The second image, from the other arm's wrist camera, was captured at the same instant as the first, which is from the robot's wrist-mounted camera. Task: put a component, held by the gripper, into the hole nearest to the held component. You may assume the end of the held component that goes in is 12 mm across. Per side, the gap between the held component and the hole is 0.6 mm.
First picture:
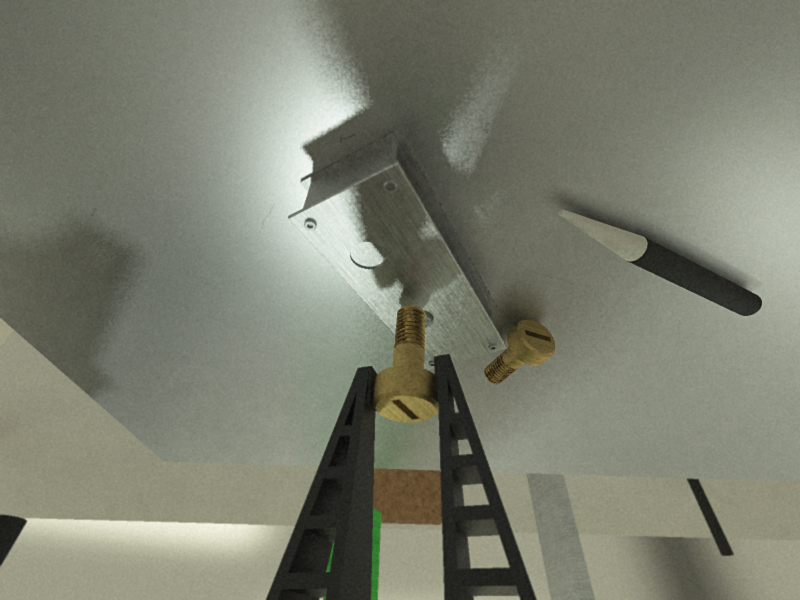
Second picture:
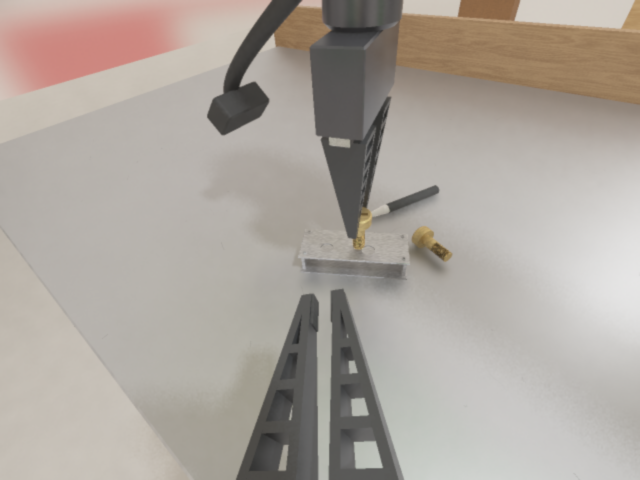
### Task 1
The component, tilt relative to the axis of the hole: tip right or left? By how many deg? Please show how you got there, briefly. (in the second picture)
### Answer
Tip at (358, 245)
20 mm back along its center line: (358, 231)
If it were straight, that would be at (359, 230)
The difference has a component of 0.2 px left
At about 1.06 px/mm, that's 0.2 / 1.06 = 0.2 mm
Its back end leans asin(0.2 / 20) = 1° that way, so its tip points right
Answer: 1 degree right
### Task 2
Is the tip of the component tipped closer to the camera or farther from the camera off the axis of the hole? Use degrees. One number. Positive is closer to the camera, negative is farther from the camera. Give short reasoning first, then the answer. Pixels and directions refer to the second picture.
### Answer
If it were straight, the component would be seen about 45° from end-on
It's seen about 42° from end-on
Its back end leans 45 - 42 = 3° closer to the camera, so its tip points farther from the camera
Answer: -3
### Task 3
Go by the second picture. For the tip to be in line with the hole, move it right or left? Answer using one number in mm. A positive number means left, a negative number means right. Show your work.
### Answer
Tip at (358, 245), hole at (368, 250)
Gap along the axis ≈ 4.4 mm
Pushed straight in, it lands at (358, 248)
Its miss has a component of 9.8 px left
Scale that way ≈ 1.01 px/mm
Offset = 9.8 / 1.01 = 9.7 mm
Answer: -9.7
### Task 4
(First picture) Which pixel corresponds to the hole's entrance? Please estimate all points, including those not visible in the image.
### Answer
(418, 319)
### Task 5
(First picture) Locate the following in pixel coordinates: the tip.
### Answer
(411, 313)
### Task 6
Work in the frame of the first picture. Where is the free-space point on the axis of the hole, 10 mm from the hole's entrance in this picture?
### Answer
(419, 338)
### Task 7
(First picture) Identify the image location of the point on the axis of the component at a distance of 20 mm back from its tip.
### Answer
(408, 355)
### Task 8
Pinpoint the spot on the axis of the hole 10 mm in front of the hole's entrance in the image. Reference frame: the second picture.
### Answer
(368, 242)
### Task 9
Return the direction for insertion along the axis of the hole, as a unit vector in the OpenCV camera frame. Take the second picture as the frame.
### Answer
[0.06, 0.72, 0.69]
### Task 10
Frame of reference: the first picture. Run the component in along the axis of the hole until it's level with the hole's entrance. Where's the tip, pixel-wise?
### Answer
(411, 305)
